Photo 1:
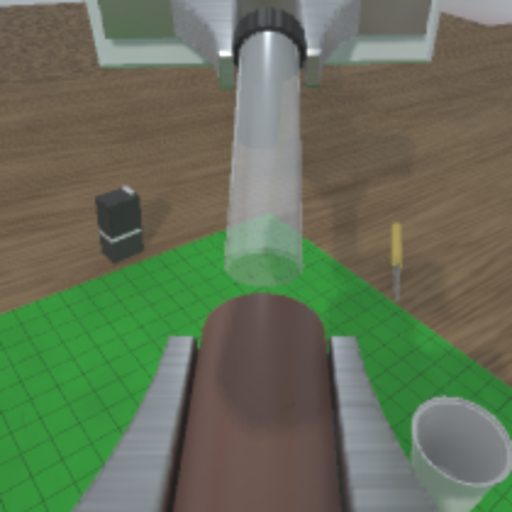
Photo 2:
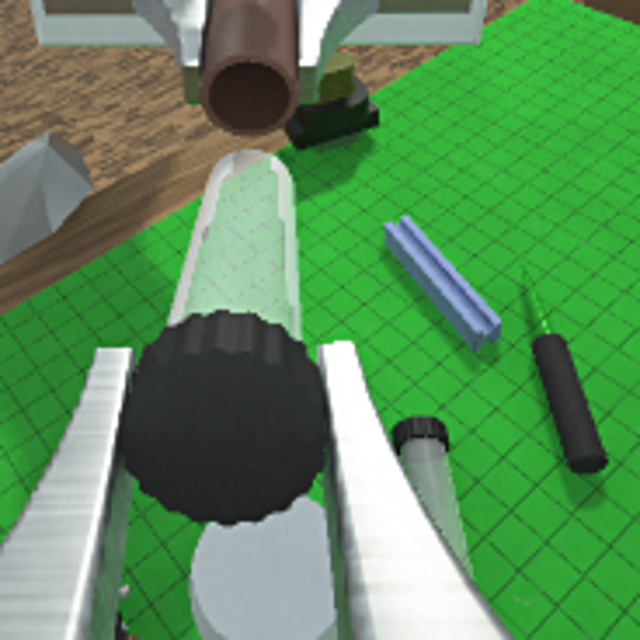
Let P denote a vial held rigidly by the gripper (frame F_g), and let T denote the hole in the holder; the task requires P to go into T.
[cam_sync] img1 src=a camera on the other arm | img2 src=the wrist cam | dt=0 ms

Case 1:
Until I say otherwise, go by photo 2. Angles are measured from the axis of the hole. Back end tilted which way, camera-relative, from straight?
Toward the camera.
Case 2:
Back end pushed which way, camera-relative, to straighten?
Away from the camera.
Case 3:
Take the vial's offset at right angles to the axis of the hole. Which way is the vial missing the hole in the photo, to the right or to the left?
It's missing it to the right.
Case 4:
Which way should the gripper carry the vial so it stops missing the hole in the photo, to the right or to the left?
It should carry it to the left.
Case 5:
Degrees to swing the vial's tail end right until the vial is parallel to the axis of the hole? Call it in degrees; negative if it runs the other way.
+1
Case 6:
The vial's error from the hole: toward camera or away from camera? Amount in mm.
Away from camera, 6.4 mm.
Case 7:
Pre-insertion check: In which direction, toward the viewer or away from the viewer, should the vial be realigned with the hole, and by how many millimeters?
Toward the viewer, 6.4 mm
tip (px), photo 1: [263, 270]
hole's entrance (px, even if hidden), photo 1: [263, 336]
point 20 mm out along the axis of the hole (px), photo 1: [266, 266]
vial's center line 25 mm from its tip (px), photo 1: [265, 185]
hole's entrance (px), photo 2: [249, 97]
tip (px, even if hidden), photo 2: [250, 189]
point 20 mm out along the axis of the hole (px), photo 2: [246, 148]
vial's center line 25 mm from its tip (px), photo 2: [245, 234]
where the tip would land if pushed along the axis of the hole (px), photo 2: [253, 120]
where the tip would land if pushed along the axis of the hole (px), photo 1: [260, 358]
